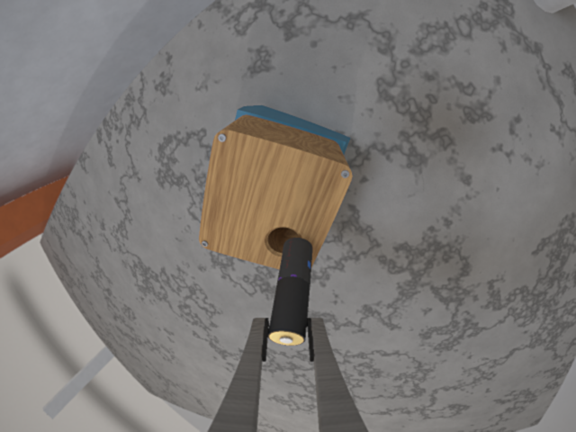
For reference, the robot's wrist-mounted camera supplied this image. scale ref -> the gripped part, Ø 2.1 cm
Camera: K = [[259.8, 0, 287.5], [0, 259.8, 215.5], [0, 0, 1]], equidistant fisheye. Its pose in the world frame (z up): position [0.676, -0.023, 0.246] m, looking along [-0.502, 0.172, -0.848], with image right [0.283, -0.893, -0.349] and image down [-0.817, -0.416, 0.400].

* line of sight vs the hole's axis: 37 degrees
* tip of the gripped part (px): (298,247)
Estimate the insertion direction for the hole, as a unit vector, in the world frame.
[0.00, 0.31, -0.95]
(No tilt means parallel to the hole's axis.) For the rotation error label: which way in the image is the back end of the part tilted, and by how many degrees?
Left, 3°
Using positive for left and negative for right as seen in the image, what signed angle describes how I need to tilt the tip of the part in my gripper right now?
3°
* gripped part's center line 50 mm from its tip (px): (290,308)
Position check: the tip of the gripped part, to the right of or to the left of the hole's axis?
right
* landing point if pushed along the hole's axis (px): (298,246)
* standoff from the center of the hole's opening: 1.8 mm
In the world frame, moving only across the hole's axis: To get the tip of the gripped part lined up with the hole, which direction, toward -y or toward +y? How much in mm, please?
+y, 10.4 mm
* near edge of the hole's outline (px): (284,228)
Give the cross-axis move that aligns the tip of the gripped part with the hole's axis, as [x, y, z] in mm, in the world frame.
[-0.3, 10.4, 3.4]
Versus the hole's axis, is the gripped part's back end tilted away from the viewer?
yes
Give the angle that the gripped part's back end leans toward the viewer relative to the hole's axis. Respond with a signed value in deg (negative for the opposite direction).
-10
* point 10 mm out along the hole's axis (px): (282,251)
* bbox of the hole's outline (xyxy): [267, 228, 300, 255]
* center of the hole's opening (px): (283,242)
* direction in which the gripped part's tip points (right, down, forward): [0.12, -0.64, 0.76]
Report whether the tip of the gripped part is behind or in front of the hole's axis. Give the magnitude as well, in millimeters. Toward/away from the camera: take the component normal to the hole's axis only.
behind, 2.2 mm
